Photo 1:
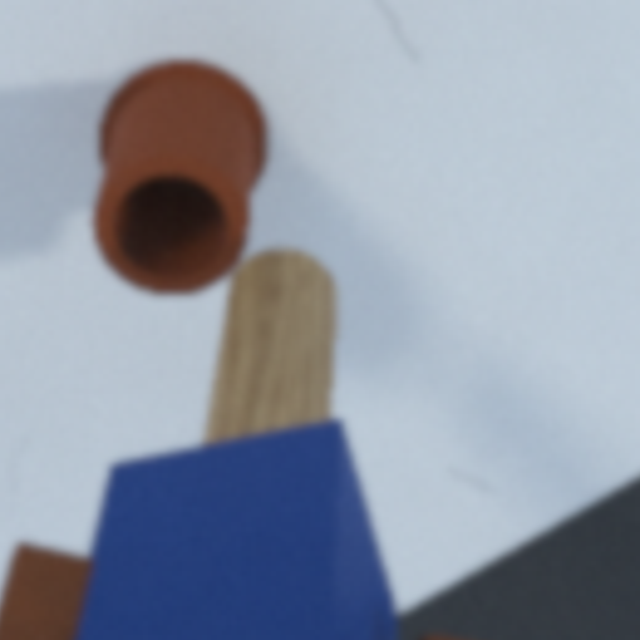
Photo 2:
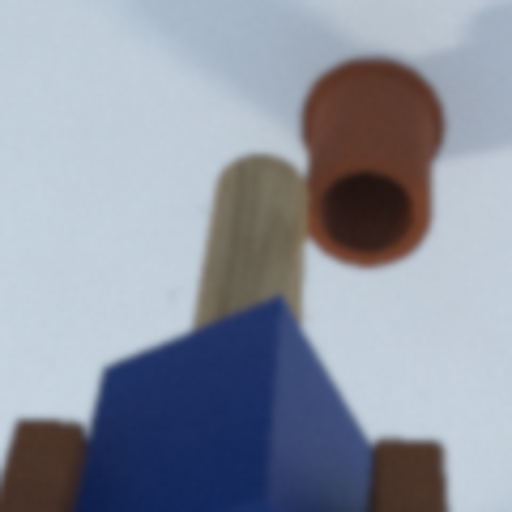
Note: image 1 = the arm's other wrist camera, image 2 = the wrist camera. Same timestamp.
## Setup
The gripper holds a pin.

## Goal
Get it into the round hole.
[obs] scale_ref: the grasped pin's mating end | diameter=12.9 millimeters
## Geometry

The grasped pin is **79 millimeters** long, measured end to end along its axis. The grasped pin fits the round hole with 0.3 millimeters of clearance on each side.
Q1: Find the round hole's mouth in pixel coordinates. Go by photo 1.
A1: [170, 226]
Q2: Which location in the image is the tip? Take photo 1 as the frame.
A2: [282, 296]
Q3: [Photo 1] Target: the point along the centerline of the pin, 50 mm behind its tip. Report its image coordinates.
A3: [254, 556]
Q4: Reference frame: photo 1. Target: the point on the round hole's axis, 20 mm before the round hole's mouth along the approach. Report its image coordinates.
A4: [158, 306]
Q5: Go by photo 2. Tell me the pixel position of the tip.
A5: [261, 195]
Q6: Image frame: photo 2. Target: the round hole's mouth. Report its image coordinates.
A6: [366, 213]
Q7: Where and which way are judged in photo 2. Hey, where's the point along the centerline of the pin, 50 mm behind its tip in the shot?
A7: [236, 423]
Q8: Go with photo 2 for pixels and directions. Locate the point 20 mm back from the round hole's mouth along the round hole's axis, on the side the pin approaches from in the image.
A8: [360, 294]
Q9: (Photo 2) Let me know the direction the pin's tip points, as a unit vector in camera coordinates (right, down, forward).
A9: [0.05, -0.60, 0.80]
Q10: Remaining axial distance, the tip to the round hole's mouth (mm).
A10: 4 mm
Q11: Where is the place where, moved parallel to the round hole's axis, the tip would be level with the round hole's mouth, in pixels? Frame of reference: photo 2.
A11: [263, 181]
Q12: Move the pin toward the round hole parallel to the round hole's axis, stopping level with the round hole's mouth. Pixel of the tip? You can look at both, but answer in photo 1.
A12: [283, 282]
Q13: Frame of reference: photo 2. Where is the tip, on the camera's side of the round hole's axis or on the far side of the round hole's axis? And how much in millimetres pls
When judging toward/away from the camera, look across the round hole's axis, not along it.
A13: camera's side, 3 mm
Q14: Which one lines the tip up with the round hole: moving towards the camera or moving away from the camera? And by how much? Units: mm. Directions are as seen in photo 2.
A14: away, 3 mm
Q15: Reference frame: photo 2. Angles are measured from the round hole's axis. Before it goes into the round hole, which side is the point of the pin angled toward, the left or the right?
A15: It's angled toward the left.
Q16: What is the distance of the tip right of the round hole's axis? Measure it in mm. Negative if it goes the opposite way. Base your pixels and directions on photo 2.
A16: -15
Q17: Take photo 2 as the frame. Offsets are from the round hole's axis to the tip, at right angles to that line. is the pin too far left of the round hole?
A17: yes
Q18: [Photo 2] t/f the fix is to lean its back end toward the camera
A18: false
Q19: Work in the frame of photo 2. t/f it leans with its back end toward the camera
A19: true
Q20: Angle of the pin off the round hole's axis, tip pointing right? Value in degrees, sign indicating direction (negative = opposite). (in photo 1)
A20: 3
